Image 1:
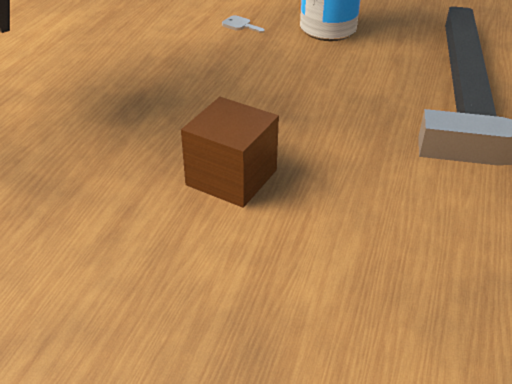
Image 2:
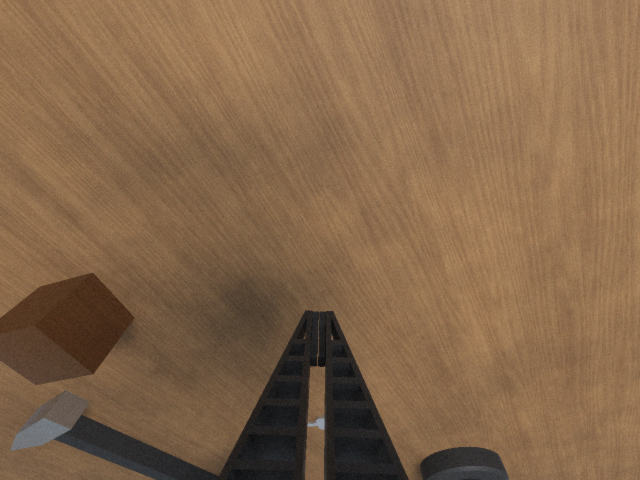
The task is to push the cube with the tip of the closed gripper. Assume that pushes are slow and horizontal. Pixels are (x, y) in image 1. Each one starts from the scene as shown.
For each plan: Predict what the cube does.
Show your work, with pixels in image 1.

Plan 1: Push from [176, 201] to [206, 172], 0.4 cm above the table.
Center of mass: [231, 151]
Looking along the push, its line passes 1.4 cm left of the center of mass.
Pushing on the left turns it clockwise.
Answer: It slides, and turns clockwise by about 20° (seen from above).

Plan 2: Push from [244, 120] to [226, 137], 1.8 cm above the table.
Center of mass: [231, 151]
Looking along the push, its line passes 1.4 cm right of the center of mass.
Pushing on the right turns it counterclockwise.
Answer: It slides, and turns counterclockwise by about 10° (seen from above).

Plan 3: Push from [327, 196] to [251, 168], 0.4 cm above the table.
Center of mass: [231, 151]
Looking along the push, its line passes 1.0 cm right of the center of mass.
Pushing on the right turns it counterclockwise.
Answer: It slides, and turns counterclockwise by about 30° (seen from above).
